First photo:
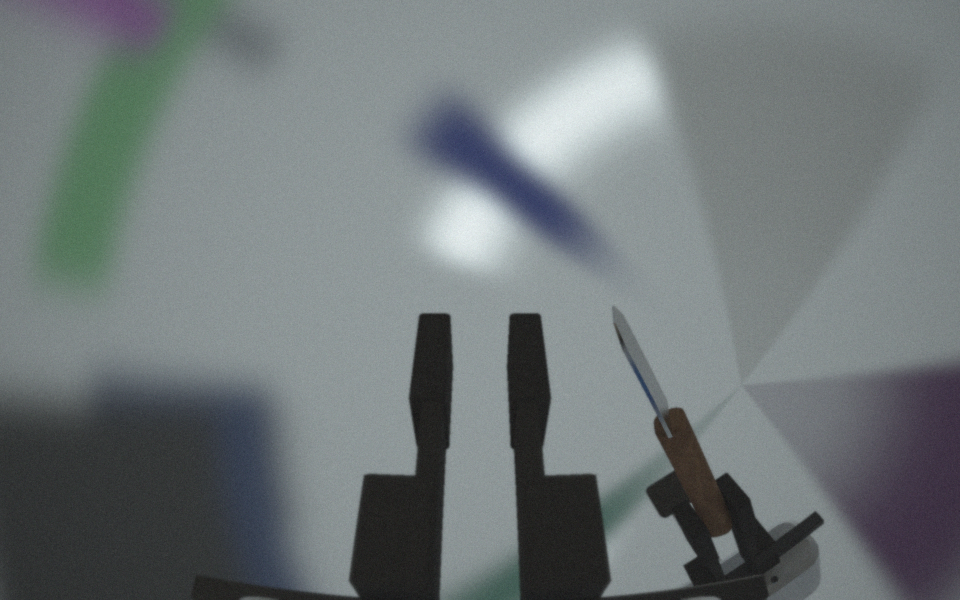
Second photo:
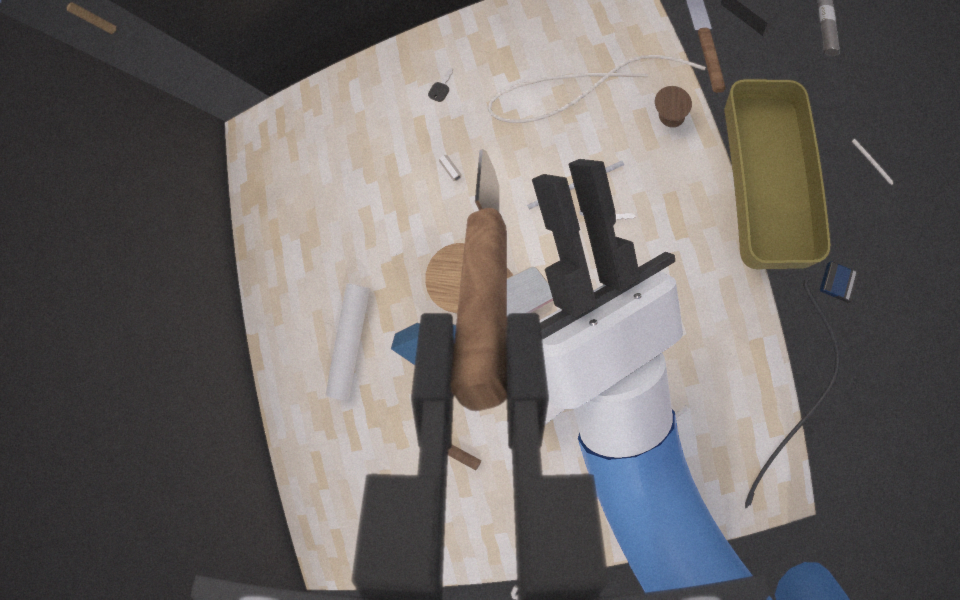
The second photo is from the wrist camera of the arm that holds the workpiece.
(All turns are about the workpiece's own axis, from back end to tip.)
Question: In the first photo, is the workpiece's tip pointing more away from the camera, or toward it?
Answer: Toward
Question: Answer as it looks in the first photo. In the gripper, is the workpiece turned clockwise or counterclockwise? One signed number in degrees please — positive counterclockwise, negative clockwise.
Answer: -22
